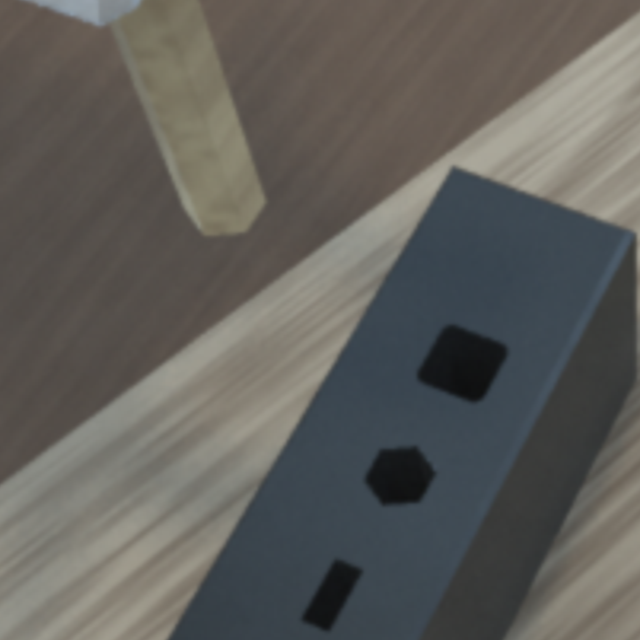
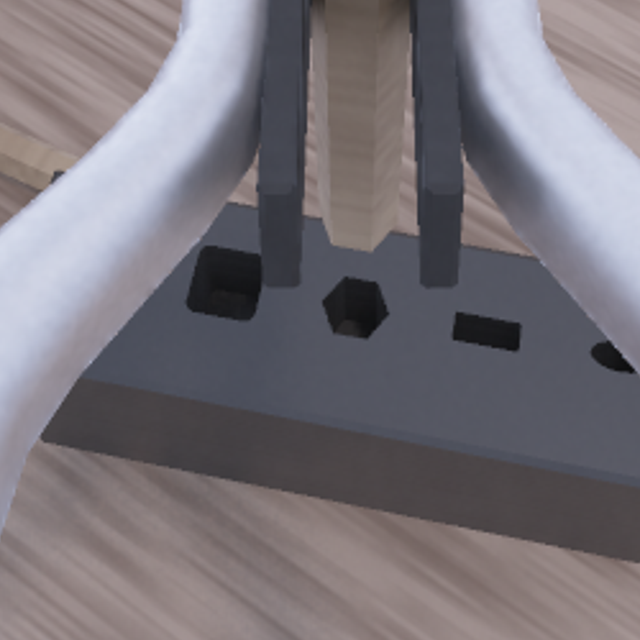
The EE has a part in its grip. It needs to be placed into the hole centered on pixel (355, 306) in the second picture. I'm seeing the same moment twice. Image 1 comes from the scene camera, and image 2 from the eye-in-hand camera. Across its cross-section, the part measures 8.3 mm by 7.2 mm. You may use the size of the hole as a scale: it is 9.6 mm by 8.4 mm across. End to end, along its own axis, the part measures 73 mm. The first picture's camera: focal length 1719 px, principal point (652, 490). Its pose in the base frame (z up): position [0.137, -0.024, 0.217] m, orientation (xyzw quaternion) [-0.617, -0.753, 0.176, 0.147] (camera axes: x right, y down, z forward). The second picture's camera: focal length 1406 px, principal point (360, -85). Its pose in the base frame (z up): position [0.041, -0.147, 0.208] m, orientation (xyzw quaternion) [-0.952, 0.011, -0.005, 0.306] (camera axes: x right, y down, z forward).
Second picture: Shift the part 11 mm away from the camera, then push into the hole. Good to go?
Yes. It's already straight, so go ahead.
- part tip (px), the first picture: (225, 205)
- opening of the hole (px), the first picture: (399, 475)
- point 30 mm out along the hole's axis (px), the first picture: (367, 357)
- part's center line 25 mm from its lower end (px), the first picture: (164, 40)
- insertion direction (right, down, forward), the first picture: [0.00, 0.45, 0.89]
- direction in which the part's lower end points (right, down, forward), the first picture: [0.00, 0.44, 0.90]
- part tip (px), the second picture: (358, 216)
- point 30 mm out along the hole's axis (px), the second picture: (355, 220)
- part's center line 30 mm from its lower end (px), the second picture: (359, 74)
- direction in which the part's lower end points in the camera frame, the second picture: [-0.01, 0.58, 0.81]
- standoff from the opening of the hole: 57 mm
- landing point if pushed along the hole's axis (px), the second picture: (357, 386)
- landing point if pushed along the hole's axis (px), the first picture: (318, 460)
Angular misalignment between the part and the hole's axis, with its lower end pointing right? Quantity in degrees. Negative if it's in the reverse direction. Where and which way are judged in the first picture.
0
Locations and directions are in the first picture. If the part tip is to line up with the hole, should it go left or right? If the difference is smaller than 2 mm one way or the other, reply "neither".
right
